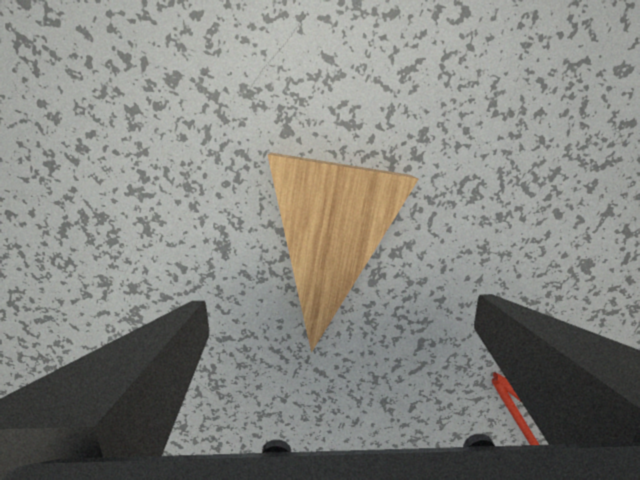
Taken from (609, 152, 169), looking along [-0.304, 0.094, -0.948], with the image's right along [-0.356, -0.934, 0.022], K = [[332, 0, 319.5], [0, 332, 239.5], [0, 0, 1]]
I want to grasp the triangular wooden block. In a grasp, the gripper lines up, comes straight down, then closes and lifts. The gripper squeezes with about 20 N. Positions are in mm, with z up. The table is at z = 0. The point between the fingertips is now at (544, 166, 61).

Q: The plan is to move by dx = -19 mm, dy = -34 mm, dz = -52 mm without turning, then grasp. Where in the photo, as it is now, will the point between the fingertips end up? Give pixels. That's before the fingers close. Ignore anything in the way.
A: (405, 270)

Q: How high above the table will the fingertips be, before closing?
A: 9 mm

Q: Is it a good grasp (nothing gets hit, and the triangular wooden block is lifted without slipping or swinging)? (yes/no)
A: no

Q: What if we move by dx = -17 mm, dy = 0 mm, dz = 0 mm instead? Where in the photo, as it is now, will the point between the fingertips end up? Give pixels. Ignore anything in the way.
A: (357, 350)

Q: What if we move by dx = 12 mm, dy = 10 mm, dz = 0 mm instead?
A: (307, 295)

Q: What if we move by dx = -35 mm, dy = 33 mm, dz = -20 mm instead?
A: (298, 373)

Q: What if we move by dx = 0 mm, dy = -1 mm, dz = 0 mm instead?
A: (346, 312)

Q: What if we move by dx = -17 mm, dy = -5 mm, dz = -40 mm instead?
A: (357, 296)

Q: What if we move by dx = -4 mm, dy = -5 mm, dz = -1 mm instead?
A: (359, 317)

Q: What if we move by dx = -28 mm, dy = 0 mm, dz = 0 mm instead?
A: (366, 371)

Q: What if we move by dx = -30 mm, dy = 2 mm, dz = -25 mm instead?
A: (354, 338)
